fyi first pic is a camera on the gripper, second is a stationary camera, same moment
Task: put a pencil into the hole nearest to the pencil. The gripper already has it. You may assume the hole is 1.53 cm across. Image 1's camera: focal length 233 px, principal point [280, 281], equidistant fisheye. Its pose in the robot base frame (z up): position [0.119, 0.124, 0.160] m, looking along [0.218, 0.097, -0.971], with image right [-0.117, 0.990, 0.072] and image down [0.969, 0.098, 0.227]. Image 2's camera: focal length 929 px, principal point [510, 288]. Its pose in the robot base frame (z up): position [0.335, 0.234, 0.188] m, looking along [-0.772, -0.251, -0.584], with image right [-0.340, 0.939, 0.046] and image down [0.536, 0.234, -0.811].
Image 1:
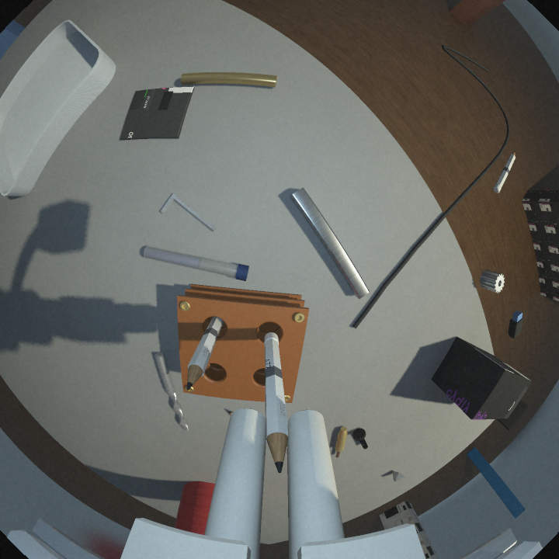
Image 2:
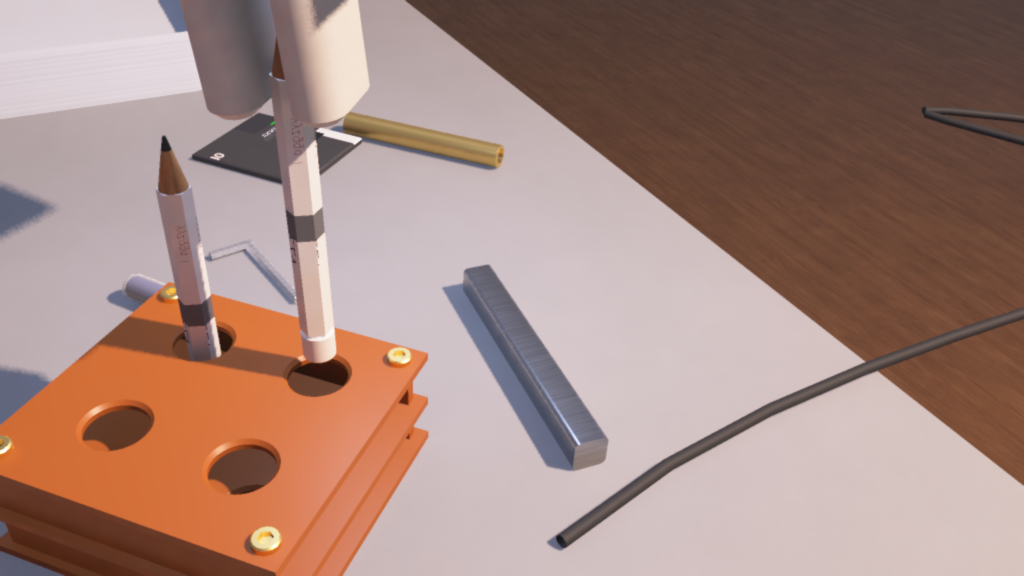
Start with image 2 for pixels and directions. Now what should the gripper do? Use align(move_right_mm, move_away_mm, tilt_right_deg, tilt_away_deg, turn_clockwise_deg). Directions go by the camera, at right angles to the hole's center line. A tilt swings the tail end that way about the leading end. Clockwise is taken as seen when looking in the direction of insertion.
align(-1.0, 0.1, 1, 0, 0)
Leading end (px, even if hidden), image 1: [271, 337]
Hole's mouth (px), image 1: [269, 334]
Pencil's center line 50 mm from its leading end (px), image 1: [274, 392]
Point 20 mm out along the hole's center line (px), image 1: [270, 350]
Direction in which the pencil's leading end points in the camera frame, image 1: [-0.06, -0.23, 0.97]
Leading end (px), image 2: [320, 355]
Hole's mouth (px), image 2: [317, 373]
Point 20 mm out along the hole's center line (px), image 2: [311, 310]
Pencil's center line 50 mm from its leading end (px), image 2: [300, 178]
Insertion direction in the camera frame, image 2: [-0.05, 0.81, 0.58]
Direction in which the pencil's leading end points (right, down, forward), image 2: [-0.03, 0.81, 0.58]
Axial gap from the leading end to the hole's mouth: 6.0 mm
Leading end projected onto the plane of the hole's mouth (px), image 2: [321, 373]
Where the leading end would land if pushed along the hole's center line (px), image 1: [270, 333]
